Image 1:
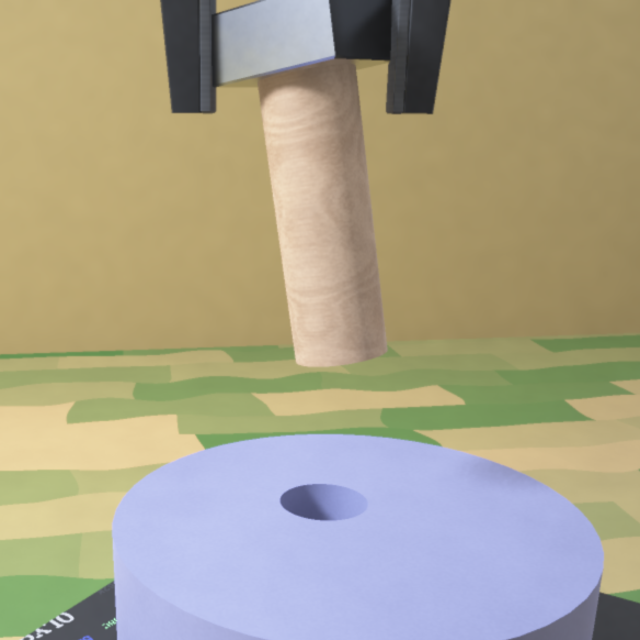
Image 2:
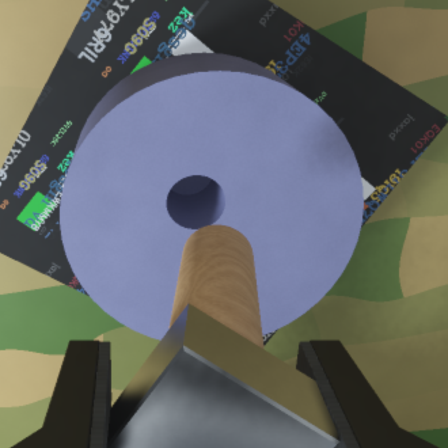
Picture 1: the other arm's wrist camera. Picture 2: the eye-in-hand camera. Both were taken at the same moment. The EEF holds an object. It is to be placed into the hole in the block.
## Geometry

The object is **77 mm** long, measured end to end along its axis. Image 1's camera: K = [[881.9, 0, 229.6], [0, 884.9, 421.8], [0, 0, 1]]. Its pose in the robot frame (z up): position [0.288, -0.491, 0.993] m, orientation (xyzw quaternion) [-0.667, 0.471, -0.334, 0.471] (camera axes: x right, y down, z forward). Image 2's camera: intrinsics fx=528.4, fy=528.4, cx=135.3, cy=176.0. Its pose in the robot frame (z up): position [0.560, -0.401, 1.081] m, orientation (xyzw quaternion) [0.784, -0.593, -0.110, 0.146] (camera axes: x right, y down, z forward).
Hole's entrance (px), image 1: (323, 501)
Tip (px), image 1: (341, 355)
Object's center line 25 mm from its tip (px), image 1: (328, 249)
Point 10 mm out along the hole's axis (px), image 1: (325, 464)
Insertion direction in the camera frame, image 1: [0.00, 0.94, 0.33]
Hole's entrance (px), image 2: (195, 202)
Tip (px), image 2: (217, 257)
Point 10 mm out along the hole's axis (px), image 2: (198, 214)
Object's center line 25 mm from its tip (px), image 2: (216, 298)
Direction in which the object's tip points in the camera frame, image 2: [0.16, -0.29, 0.94]
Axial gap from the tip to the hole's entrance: 39 mm
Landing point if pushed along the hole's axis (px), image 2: (202, 205)
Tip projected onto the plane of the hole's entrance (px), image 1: (334, 503)

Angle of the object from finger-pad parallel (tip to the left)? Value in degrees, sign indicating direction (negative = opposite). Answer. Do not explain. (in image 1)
-9

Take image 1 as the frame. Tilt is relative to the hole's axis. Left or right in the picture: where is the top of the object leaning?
Left

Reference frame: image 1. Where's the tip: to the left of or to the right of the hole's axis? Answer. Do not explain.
Right

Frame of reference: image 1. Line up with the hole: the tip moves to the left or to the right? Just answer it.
Left

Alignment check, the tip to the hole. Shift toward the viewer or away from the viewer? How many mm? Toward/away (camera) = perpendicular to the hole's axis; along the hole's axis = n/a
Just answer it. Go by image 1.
Away, 1 mm

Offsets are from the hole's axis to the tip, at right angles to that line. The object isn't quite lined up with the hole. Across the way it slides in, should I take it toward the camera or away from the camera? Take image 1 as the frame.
away

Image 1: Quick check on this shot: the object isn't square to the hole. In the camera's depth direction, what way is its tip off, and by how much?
Toward the camera, 3°

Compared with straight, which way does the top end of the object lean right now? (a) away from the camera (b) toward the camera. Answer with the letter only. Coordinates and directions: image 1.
a

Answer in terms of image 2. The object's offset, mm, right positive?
2 mm

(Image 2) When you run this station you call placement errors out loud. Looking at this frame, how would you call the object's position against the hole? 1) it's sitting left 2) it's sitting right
2
